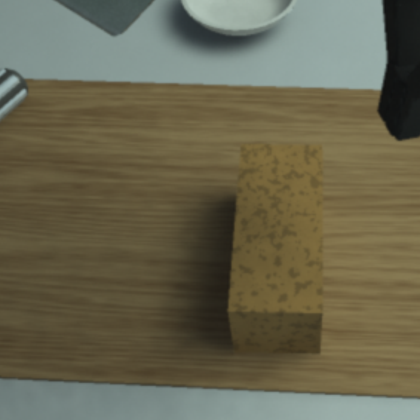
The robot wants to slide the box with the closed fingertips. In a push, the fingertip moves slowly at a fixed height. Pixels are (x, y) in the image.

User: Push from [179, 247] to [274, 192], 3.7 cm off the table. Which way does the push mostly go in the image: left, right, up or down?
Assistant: right

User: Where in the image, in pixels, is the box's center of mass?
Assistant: [279, 246]

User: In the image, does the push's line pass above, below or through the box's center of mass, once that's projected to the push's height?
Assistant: Above it

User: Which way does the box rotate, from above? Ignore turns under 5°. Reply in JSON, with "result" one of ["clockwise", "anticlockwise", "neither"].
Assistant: {"result": "clockwise"}
